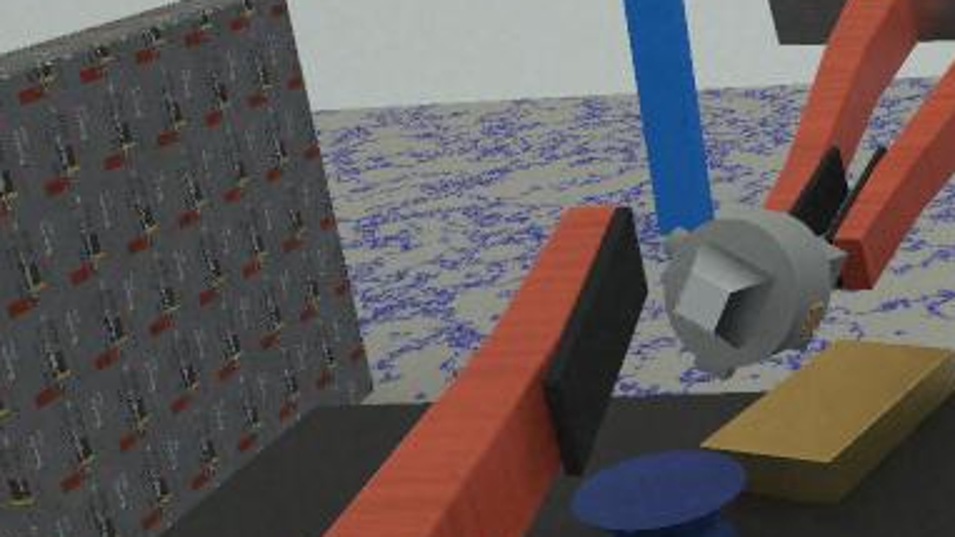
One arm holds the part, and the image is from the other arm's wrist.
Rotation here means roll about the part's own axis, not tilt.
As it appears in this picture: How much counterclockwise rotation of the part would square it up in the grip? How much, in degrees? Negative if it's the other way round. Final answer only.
26.7
